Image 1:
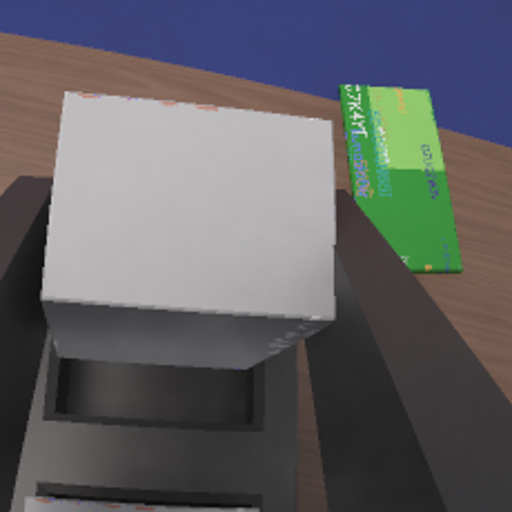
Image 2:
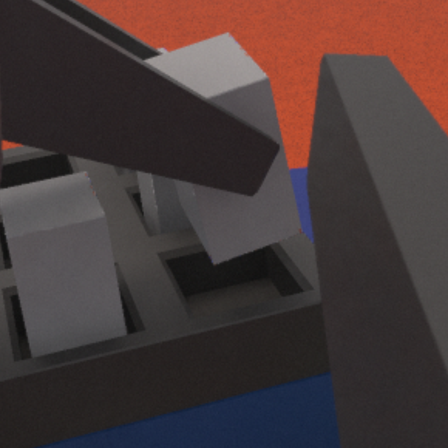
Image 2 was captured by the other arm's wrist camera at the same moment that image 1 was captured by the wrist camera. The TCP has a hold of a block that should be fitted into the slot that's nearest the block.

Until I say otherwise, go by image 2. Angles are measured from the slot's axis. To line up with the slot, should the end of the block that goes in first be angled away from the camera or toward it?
toward
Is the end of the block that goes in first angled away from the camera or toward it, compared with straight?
away
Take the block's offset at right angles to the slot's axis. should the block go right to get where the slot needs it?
no
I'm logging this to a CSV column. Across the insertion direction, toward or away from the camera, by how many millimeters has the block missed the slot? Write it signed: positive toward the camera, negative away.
-1.3
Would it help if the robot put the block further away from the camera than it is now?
No
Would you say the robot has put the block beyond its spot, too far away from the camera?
Yes
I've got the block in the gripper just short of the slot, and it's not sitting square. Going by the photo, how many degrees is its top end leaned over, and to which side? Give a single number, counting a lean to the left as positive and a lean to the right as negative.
6°
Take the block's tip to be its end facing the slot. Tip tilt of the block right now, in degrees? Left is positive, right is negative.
-6°
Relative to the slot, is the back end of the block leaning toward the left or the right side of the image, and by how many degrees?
Toward the left side, 6 degrees
